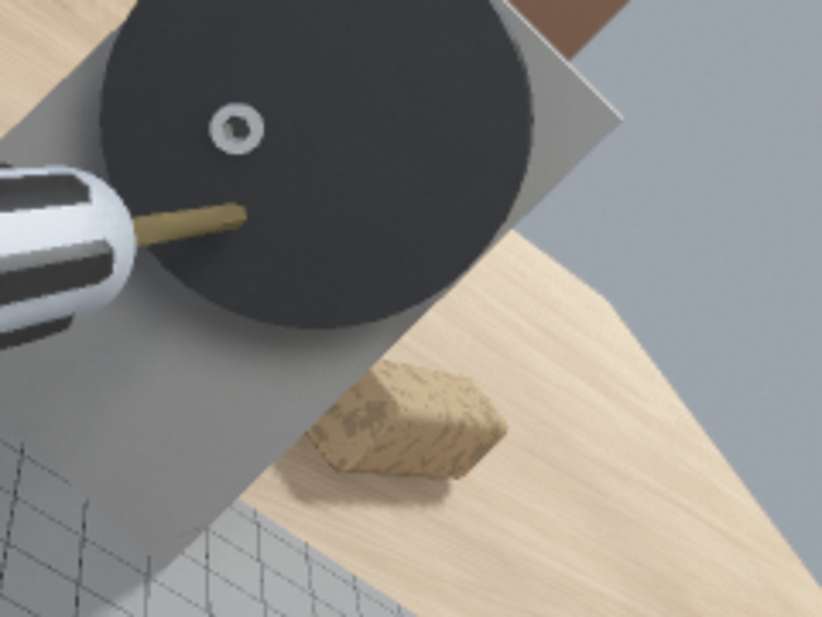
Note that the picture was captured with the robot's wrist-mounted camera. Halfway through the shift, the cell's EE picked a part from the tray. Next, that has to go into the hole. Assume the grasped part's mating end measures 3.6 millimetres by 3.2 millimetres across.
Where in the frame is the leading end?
(235, 215)

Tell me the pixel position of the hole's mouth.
(236, 129)

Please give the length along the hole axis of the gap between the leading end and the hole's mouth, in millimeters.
2 mm

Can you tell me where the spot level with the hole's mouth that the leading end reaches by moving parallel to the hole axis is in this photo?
(239, 214)

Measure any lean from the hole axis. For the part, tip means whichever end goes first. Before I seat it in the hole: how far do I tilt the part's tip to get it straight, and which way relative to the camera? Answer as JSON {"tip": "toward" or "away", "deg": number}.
{"tip": "away", "deg": 4.2}

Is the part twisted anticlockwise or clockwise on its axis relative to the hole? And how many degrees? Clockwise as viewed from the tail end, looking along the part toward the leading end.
Unclear from this view: probably between 12.0° clockwise and 21.0° anticlockwise. A closer look or another angle would help.

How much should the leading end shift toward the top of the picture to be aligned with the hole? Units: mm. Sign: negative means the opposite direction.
12

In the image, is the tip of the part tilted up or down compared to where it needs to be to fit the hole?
down

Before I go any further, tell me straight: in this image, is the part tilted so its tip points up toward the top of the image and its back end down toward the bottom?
No

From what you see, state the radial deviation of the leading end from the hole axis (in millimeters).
13 mm
